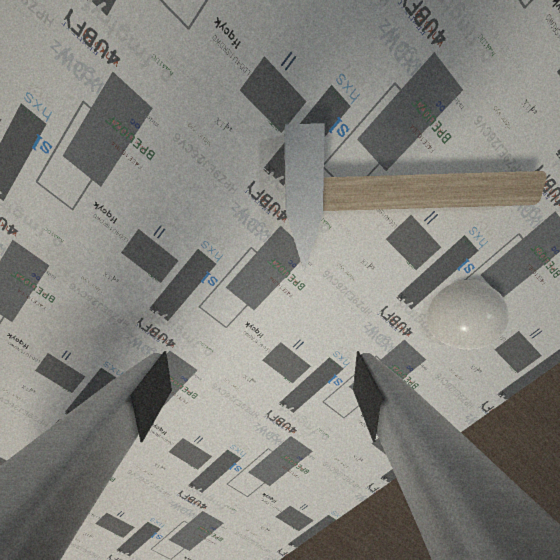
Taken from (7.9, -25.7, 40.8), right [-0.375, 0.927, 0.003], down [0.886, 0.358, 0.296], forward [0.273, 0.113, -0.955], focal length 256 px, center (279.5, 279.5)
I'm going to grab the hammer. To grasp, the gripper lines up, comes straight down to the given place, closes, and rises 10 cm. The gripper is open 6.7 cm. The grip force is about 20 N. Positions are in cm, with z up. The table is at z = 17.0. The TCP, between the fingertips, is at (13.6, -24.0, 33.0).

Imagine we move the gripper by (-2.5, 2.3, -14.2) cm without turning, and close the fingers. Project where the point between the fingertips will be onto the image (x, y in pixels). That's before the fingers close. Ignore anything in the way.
(307, 253)

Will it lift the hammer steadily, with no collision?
No.
